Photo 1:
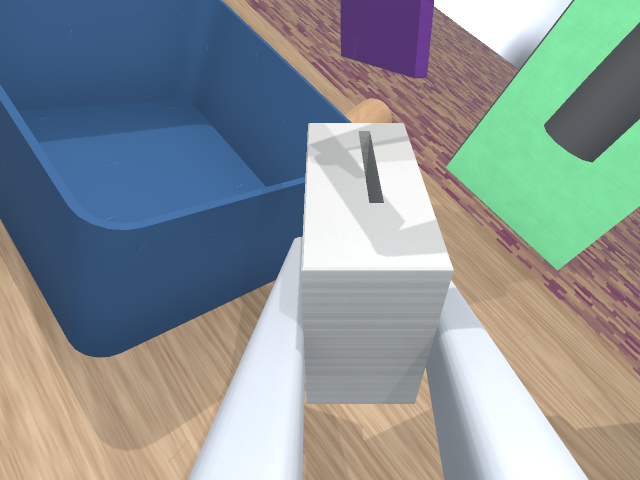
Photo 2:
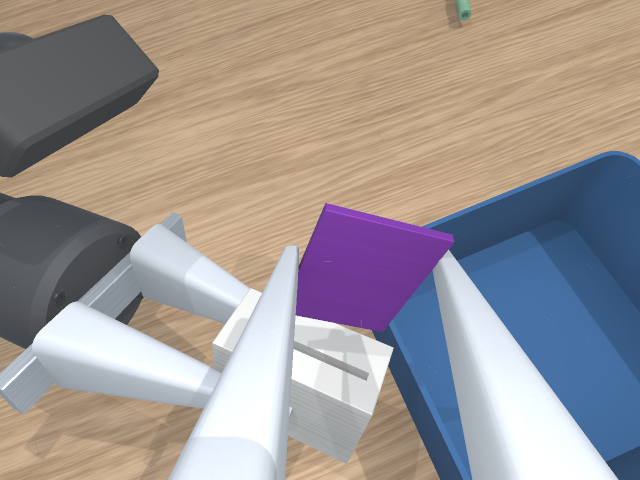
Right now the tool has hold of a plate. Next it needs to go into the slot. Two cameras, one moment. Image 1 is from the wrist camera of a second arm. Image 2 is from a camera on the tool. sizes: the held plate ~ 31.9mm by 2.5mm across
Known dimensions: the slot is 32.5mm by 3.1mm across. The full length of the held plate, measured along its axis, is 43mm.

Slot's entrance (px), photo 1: (369, 162)
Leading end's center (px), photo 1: (377, 65)
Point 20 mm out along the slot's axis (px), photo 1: (377, 77)
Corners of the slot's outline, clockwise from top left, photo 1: (358, 131), (369, 131), (384, 202), (369, 202)
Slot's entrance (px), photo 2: (322, 357)
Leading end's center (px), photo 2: (332, 319)
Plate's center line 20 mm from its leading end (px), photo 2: (356, 280)
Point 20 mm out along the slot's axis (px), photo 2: (331, 324)
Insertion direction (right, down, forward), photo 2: [-0.13, 0.70, 0.70]
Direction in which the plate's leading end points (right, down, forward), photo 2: [-0.29, 0.65, 0.70]
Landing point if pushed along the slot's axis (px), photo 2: (322, 357)
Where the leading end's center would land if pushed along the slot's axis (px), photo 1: (369, 162)

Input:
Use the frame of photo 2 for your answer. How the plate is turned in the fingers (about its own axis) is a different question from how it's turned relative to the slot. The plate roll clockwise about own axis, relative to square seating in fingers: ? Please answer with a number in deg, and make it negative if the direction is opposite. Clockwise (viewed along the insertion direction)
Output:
1

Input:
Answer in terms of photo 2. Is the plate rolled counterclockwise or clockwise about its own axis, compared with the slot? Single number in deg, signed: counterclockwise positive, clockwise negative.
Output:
21

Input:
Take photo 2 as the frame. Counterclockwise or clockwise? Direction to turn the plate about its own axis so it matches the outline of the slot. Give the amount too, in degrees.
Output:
21° clockwise

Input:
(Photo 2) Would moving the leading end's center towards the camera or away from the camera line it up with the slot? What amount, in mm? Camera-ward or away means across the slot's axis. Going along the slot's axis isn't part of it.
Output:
0.1 mm towards
